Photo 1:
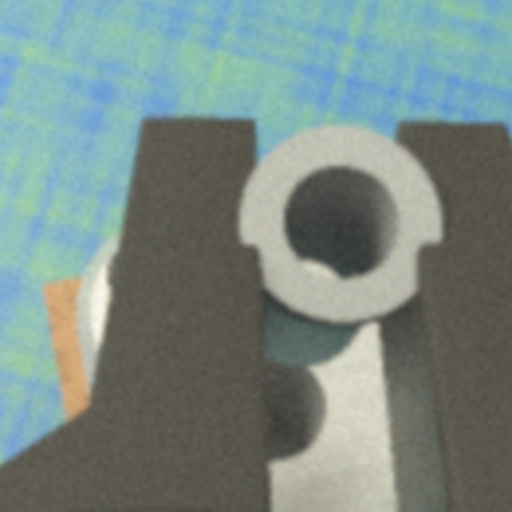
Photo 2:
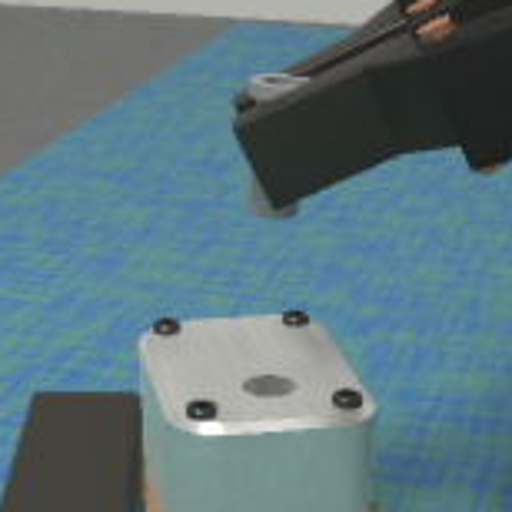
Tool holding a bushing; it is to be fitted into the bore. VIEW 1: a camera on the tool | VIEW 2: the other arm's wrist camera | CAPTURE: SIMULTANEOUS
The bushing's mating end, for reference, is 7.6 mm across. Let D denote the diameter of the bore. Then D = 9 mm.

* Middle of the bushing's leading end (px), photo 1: [303, 307]
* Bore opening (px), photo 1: [271, 407]
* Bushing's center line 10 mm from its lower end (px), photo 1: [320, 268]
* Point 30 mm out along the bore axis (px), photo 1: [306, 304]
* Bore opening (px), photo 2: [269, 386]
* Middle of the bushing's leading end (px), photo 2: [273, 211]
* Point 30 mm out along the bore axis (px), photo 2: [273, 205]
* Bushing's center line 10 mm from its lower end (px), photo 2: [278, 146]
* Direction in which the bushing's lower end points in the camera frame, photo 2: [-0.06, 0.89, 0.44]
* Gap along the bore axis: 29 mm
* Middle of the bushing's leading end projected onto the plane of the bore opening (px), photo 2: [269, 386]
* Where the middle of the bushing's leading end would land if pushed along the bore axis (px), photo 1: [270, 407]

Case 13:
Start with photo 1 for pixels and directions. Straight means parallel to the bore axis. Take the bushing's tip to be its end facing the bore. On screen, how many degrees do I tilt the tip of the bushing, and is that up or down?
3.2°, down

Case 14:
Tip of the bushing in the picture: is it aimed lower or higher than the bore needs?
higher

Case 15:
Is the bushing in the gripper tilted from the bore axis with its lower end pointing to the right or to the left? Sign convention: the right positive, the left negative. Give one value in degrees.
-0.4

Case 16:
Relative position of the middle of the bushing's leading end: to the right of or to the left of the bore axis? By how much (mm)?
0 mm
